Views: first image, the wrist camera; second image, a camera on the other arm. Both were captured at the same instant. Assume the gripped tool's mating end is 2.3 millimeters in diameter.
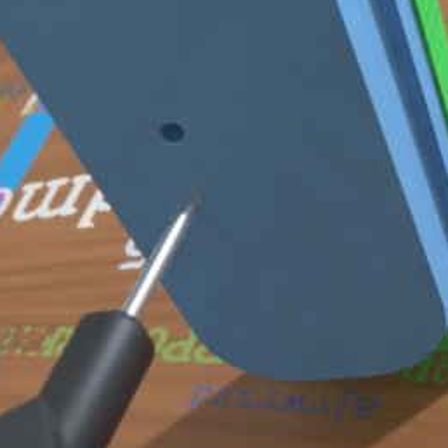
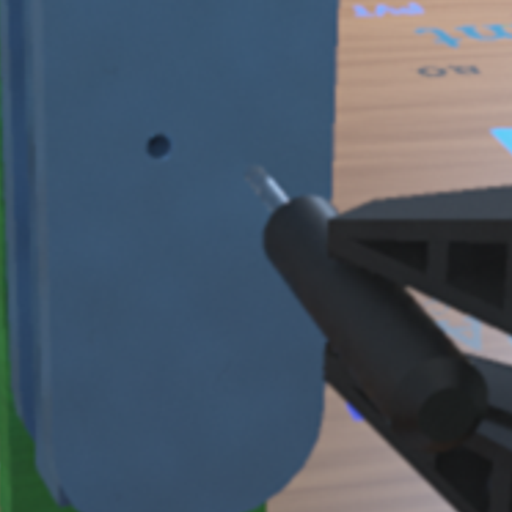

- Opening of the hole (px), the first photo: (172, 134)
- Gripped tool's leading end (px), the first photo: (204, 176)
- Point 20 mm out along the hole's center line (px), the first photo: (127, 250)
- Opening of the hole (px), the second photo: (159, 147)
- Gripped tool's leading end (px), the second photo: (247, 165)
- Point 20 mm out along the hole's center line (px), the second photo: (215, 203)
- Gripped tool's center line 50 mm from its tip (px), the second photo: (372, 322)
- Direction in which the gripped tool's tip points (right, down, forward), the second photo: [-0.26, -0.34, 0.90]
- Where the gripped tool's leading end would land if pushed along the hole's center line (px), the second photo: (217, 138)
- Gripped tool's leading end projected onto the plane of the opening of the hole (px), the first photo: (225, 115)

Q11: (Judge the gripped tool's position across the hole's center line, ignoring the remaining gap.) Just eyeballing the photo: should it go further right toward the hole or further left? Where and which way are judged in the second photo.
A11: It should go further left.

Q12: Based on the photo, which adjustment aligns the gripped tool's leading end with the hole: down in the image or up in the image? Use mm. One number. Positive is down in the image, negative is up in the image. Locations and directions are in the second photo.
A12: 0.2

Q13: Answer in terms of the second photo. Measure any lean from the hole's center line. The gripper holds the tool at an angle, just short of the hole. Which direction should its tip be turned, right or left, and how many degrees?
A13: Left, 7.1 degrees

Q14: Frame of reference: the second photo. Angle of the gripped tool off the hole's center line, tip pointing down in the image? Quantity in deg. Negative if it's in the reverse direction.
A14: 2.4

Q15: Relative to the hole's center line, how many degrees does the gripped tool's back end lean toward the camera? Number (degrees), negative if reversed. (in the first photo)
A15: -2.9

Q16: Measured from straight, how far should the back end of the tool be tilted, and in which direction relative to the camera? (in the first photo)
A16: 2.9°, toward the camera

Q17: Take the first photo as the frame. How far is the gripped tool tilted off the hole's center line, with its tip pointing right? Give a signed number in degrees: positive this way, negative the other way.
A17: 6.9

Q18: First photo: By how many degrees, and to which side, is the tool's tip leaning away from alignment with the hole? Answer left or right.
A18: 6.9 degrees, right

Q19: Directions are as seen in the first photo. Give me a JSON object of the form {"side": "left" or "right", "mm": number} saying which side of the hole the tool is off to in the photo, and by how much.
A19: {"side": "right", "mm": 5.6}

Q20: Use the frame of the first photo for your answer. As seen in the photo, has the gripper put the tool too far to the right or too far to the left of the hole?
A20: It has put it too far to the right.
